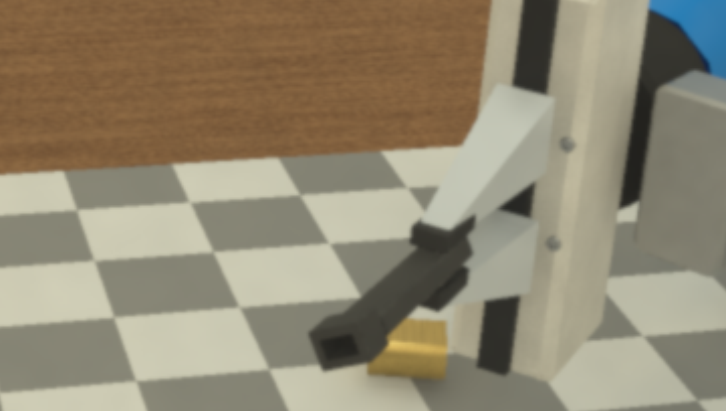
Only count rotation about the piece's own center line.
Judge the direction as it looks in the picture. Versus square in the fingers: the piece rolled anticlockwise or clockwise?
Anticlockwise
